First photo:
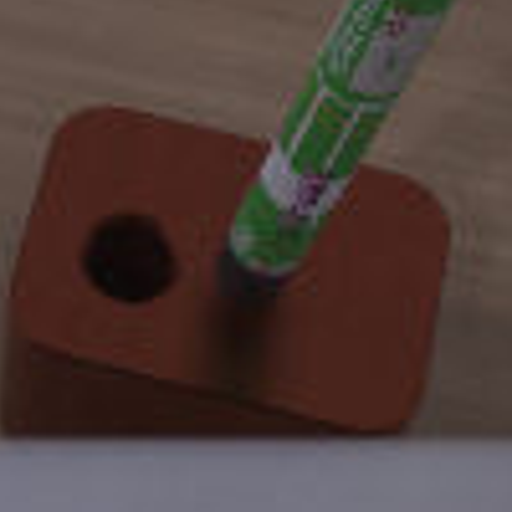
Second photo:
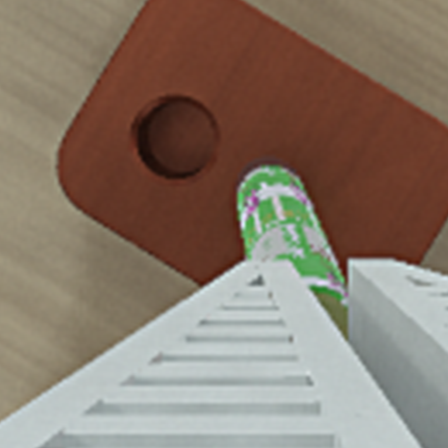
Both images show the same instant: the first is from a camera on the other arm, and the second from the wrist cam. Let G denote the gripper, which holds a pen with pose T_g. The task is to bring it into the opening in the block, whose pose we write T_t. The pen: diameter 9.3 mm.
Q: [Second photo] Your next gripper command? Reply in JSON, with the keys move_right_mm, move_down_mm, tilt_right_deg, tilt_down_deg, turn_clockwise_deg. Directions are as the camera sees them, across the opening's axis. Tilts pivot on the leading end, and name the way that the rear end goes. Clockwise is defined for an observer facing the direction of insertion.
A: {"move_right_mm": -13.2, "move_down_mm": -6.7, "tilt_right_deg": -2, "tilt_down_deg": -6, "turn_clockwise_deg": 0}
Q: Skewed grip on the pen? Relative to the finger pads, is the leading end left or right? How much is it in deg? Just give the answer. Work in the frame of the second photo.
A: 0°
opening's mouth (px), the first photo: [131, 257]
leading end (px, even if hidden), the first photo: [248, 275]
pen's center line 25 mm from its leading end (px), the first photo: [294, 191]
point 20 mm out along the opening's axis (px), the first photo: [147, 177]
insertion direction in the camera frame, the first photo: [-0.02, 0.56, 0.83]
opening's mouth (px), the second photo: [174, 140]
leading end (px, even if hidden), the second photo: [267, 188]
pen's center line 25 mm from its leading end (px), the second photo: [276, 216]
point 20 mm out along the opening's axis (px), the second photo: [167, 143]
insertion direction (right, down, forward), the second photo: [0.06, -0.01, 1.00]
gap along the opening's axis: 0.8 mm
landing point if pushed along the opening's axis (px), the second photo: [267, 187]
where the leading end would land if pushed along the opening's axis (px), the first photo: [247, 278]
